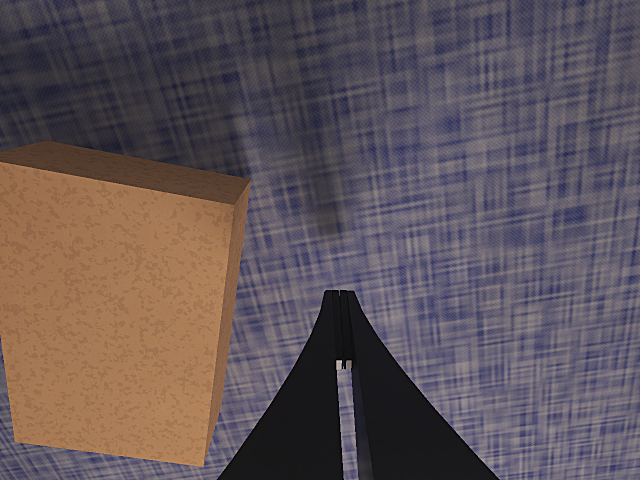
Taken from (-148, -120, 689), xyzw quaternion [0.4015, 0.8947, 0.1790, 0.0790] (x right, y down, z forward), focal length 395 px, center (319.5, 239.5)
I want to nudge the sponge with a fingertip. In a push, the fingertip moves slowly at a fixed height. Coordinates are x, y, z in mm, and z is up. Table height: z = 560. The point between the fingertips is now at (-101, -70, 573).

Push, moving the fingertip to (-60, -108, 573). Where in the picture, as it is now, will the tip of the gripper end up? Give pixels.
(175, 308)

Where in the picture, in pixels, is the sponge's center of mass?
(130, 313)

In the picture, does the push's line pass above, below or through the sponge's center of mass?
Through it

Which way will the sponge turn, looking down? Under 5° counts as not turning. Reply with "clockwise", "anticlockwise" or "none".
none
